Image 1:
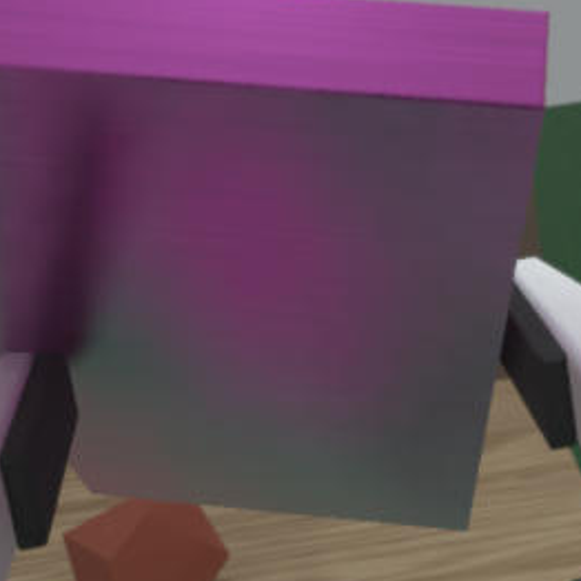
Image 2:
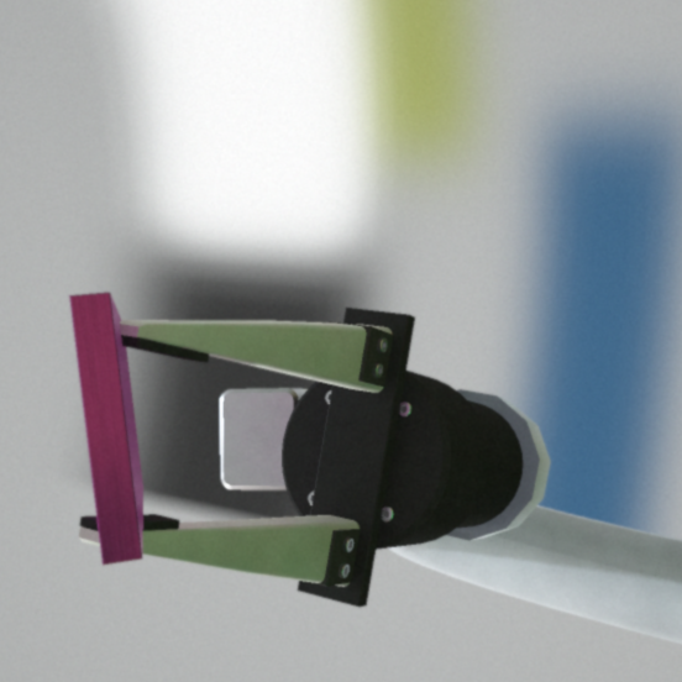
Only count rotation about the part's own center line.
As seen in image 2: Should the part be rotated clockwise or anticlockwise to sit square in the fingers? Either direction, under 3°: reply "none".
clockwise
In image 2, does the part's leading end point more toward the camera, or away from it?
toward
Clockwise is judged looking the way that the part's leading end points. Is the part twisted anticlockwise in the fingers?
no
